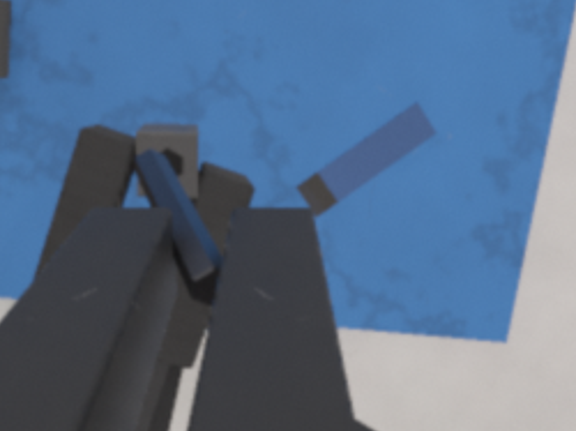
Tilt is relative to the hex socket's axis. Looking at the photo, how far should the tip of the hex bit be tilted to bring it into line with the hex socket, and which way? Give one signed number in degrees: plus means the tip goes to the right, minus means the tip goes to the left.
12°
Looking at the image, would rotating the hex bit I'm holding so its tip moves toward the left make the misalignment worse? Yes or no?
Yes
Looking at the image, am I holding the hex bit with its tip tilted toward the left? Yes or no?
Yes
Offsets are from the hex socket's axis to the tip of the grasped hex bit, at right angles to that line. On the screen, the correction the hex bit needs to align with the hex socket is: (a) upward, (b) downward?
(b) downward
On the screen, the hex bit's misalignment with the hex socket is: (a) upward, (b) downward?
(a) upward
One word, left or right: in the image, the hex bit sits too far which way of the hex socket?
left
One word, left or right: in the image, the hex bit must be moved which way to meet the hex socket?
right
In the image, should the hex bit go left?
No
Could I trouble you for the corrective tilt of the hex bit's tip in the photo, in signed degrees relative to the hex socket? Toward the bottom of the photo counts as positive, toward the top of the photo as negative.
+14°
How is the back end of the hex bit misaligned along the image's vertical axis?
Tilted down
